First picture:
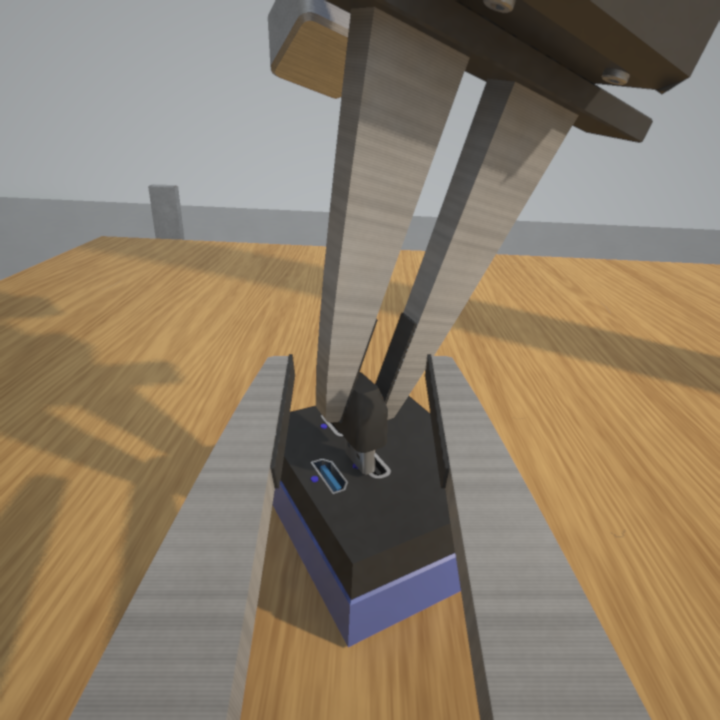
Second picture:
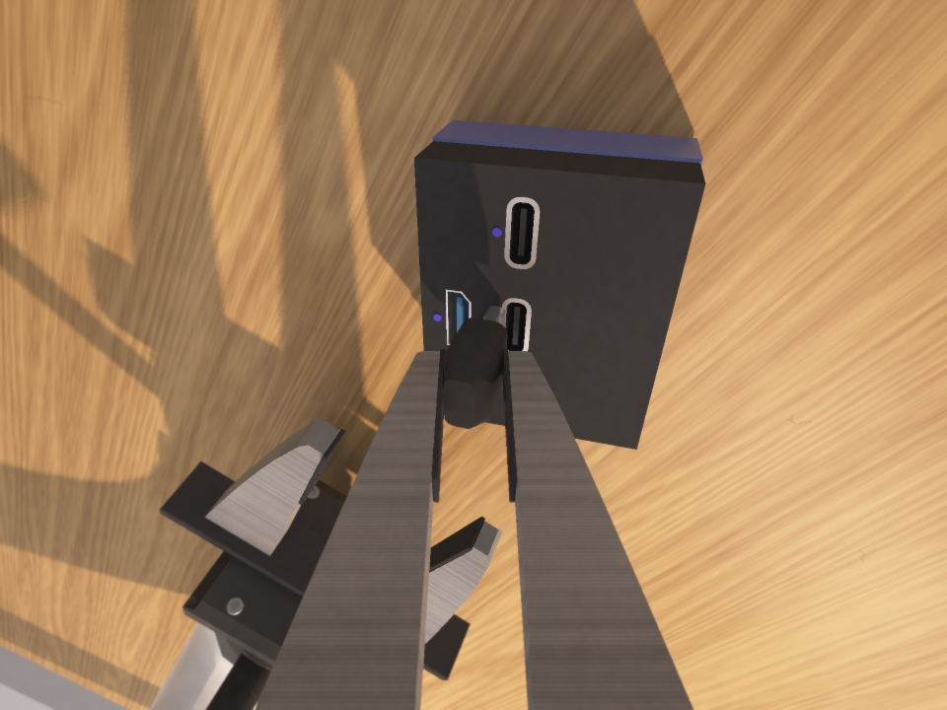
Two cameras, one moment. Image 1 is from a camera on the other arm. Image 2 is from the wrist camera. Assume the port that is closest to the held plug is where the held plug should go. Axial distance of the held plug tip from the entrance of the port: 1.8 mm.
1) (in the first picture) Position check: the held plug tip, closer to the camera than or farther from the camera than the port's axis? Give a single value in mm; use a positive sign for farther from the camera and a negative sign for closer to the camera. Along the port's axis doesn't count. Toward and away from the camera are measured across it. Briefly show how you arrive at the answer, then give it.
The first picture: leading end at (359, 461), port at (370, 461)
The second picture: leading end at (496, 329), port at (515, 328)
Let g be the gap along the axis, d the offset away from the first picture's camera, and s the offset to the right in the first picture
s ≈ -3.5 mm
In the first picture it looks -0.1 mm out along the axis: 0.79 g + 0.62 d + 0.01 s = -0.1
In the second picture it looks 1.9 mm out along the axis: 0.56 g - 0.79 d + 0.26 s = 1.9
Solving: g = 1.7 mm, d = -2.3 mm
=> -2.3
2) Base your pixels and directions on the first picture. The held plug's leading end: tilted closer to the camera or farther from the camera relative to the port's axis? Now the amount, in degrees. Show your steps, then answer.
If it were straight, the held plug would be seen about 52° from end-on
It's seen about 50° from end-on
Its tail end leans 52 - 50 = 2° closer to the camera, so its leading end points farther from the camera
=> 2° farther
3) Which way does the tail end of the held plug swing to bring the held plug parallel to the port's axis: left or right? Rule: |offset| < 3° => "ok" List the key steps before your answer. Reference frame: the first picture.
Leading end at (359, 461)
20 mm back along its center line: (359, 405)
If it were straight, that would be at (362, 404)
The difference has a component of 2.8 px left
At about 3.54 px/mm, that's 2.8 / 3.54 = 0.8 mm
Its tail end leans asin(0.8 / 20) = 2° that way, so its leading end points right
=> ok
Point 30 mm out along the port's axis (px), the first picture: (376, 375)
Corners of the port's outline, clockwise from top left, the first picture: (353, 451), (366, 447), (389, 472), (375, 477)
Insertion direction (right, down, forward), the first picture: [-0.04, 0.89, 0.45]
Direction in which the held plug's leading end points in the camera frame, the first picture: [0.00, 0.88, 0.47]
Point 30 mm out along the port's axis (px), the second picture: (486, 411)
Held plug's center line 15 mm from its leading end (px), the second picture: (477, 367)
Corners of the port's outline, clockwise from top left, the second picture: (506, 301), (527, 303), (523, 353), (504, 350)
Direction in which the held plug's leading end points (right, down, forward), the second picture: [0.29, -0.56, 0.78]
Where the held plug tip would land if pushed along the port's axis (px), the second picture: (497, 325)
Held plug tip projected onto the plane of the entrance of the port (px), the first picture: (359, 465)
